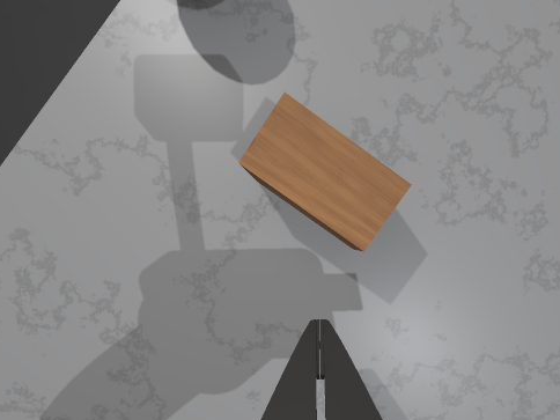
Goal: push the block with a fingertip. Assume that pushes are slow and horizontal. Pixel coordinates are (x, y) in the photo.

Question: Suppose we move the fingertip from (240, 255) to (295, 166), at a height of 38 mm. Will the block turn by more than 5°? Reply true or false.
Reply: true
